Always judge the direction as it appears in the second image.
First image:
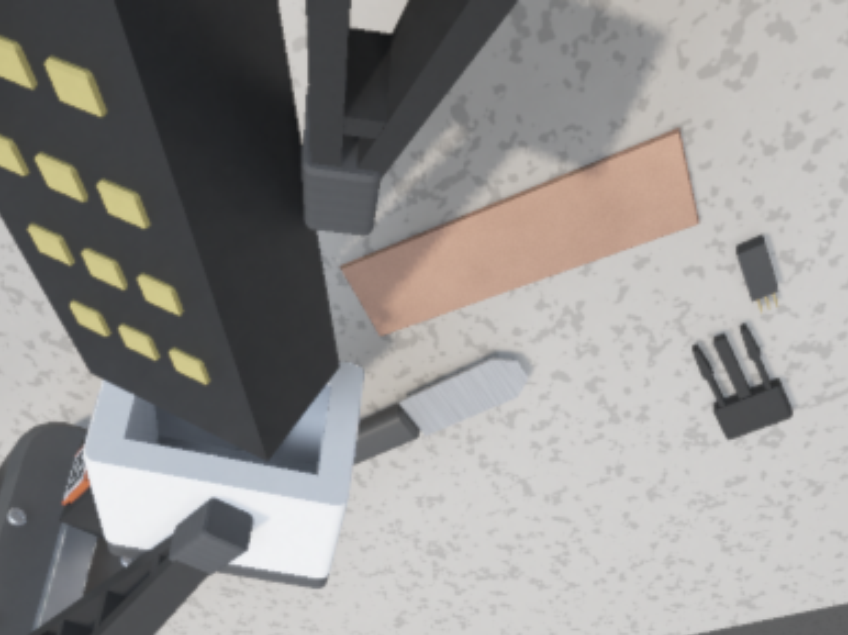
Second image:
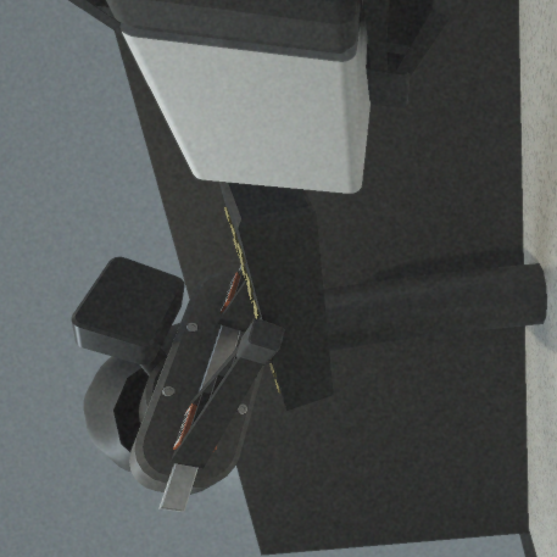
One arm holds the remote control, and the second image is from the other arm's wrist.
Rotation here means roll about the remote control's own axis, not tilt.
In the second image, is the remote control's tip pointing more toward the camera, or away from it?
toward
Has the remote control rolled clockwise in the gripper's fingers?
no
